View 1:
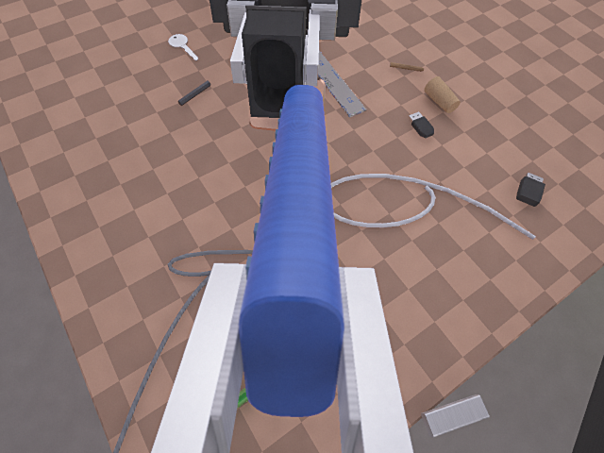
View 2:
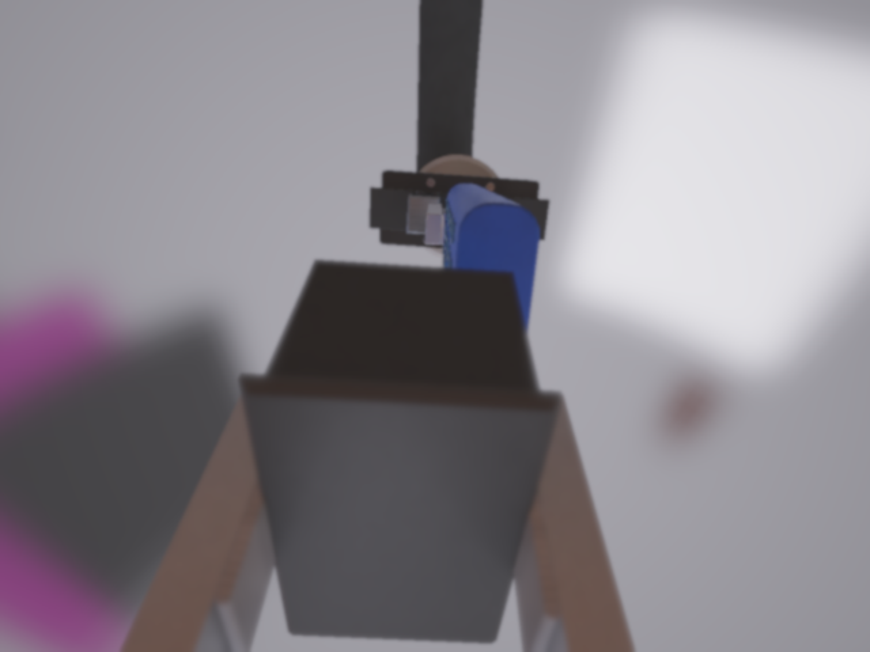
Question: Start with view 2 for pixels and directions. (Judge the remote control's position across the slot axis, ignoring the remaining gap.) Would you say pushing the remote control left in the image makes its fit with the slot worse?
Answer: No

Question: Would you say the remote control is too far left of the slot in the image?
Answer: No

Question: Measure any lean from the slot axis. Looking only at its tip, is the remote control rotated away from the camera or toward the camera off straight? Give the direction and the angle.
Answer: Toward the camera, 17°

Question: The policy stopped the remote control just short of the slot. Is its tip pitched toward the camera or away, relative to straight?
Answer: Its tip is pitched toward the camera.

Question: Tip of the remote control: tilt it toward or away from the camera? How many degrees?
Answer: Away, 17°
